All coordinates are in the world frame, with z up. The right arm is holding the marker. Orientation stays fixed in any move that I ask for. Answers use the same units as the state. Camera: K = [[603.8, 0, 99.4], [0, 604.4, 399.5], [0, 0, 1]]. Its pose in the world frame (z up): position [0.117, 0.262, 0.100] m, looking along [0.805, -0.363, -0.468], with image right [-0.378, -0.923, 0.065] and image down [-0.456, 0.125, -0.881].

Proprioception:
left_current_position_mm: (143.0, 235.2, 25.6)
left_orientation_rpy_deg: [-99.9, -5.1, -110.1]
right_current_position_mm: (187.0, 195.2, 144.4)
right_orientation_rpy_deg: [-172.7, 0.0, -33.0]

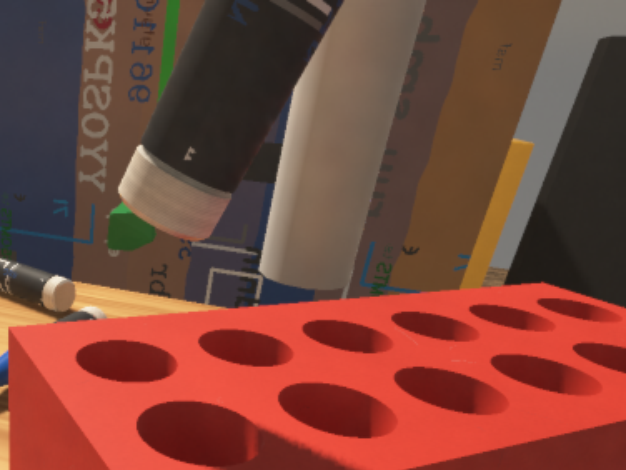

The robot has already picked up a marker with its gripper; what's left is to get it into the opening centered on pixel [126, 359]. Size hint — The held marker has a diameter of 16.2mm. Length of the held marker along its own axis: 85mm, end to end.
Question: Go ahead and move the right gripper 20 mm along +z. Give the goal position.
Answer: (187.0, 195.2, 164.4)

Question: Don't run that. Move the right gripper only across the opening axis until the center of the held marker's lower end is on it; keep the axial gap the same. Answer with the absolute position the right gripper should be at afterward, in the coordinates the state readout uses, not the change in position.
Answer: (197.2, 193.9, 144.4)
